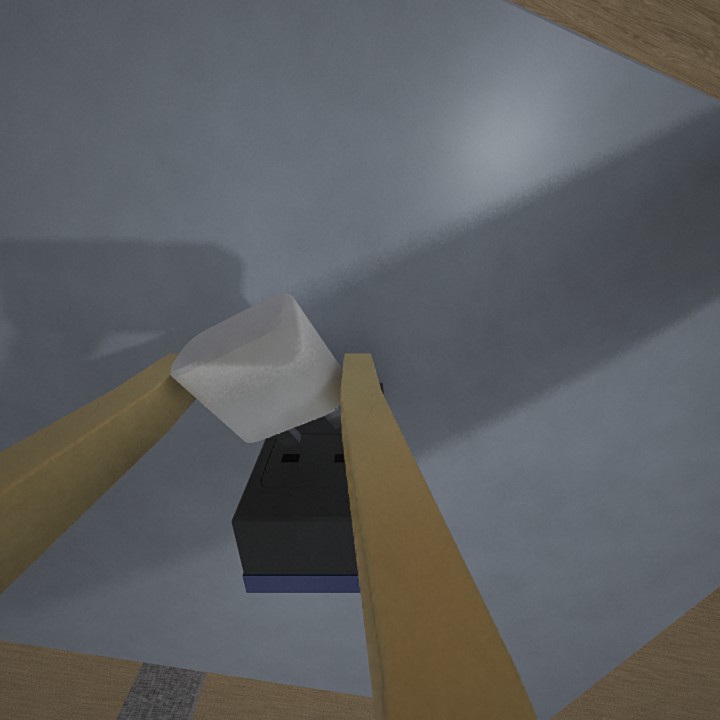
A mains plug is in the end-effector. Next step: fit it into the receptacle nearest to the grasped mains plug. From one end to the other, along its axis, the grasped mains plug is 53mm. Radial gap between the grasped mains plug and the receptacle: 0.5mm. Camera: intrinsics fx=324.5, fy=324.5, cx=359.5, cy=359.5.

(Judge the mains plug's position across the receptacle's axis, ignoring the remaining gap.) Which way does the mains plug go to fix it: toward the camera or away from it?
Away from the camera, 3.1 mm.
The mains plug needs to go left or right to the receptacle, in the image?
Left
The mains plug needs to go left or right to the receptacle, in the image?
Left
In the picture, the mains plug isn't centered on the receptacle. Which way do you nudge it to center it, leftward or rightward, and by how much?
Leftward, 1.2 mm
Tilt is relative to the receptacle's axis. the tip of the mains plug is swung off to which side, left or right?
right
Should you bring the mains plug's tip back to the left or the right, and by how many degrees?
The left, 28°
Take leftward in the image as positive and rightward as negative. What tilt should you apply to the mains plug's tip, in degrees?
28°
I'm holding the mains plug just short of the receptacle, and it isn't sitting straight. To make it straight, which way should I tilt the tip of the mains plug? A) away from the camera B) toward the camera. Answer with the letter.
B
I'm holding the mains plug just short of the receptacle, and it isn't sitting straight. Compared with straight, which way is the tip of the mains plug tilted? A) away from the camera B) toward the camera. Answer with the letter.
A
